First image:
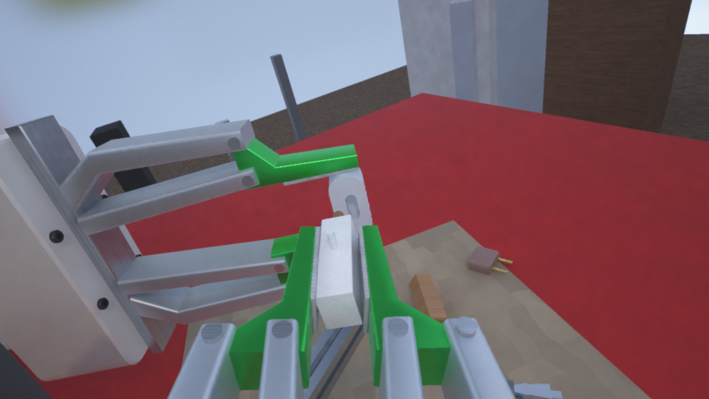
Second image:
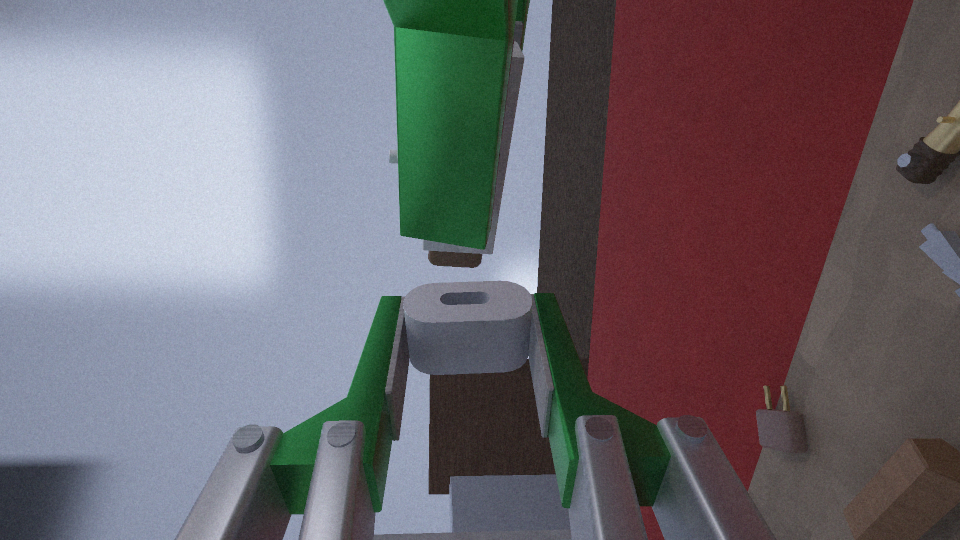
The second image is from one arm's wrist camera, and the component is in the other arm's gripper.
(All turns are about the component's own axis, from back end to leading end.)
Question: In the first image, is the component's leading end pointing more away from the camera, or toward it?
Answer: away
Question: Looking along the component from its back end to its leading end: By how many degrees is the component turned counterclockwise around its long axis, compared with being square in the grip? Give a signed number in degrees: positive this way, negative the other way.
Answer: 13
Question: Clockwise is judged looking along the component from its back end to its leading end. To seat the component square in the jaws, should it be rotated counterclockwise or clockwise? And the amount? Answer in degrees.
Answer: clockwise, 13 degrees
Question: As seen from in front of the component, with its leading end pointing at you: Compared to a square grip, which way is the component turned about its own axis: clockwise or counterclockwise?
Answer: clockwise
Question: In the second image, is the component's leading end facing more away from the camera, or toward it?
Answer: away
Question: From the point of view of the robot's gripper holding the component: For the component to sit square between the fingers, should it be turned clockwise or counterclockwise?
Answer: clockwise
